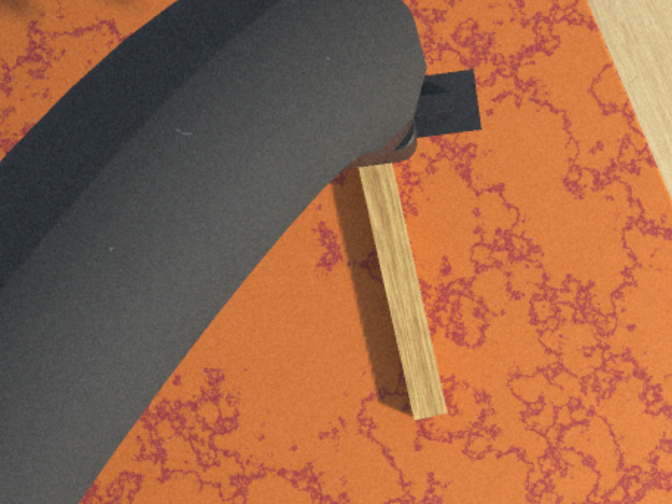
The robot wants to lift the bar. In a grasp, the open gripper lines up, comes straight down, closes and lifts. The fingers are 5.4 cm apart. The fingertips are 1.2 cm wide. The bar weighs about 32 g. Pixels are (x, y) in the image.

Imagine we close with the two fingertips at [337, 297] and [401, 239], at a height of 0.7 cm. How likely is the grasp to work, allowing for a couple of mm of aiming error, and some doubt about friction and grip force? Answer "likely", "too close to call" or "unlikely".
unlikely
